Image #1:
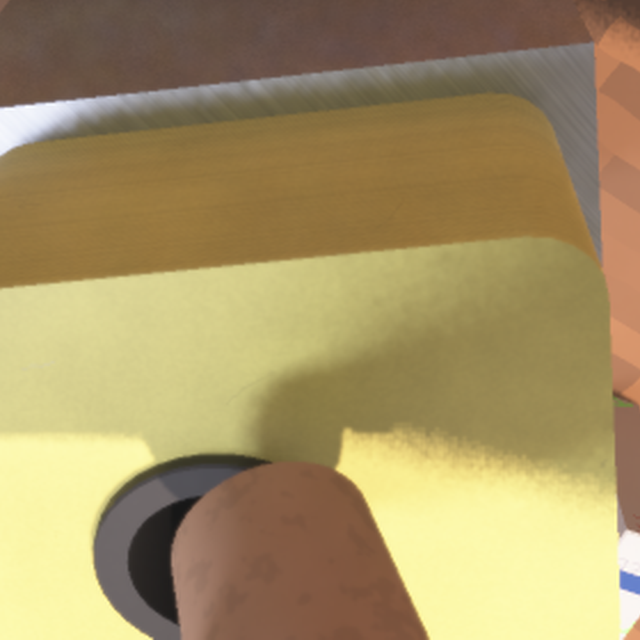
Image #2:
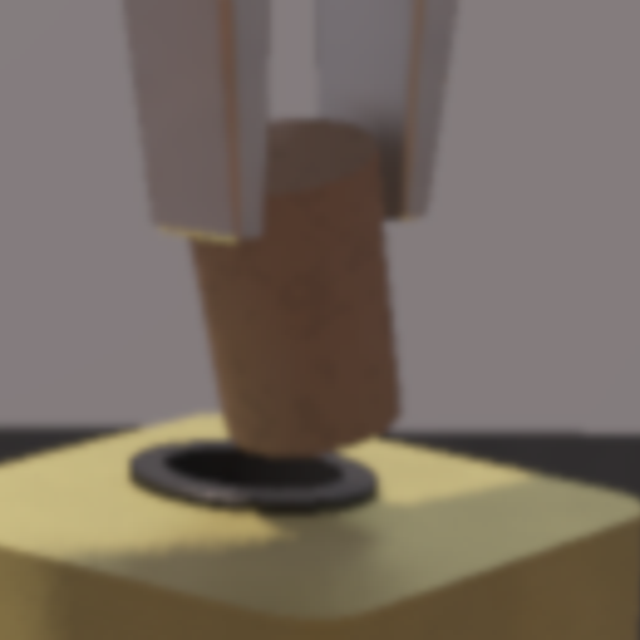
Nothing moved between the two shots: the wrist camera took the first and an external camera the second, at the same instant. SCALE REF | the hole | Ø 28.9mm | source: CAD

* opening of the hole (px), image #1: [223, 567]
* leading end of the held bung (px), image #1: [273, 542]
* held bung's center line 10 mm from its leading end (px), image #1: [290, 601]
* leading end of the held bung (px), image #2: [312, 415]
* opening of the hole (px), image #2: [253, 467]
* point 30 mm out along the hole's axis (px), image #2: [262, 279]
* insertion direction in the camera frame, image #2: [-0.04, 1.00, 0.07]
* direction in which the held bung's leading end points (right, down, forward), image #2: [0.17, 0.95, 0.26]
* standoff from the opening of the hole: 0.013 m
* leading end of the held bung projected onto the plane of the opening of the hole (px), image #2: [308, 501]
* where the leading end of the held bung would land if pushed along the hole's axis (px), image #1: [278, 472]
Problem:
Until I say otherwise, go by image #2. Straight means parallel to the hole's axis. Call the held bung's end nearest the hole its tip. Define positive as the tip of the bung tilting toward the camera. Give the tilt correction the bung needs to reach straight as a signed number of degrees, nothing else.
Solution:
13
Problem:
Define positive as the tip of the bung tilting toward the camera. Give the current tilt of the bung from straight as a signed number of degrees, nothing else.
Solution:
-13
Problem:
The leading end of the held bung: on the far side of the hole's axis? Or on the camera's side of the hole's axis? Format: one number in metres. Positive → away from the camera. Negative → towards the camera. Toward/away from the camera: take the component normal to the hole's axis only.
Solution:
-0.019
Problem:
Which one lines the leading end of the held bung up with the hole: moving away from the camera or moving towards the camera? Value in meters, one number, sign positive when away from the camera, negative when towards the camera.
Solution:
0.019
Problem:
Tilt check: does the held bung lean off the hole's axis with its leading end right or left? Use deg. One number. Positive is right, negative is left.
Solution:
10
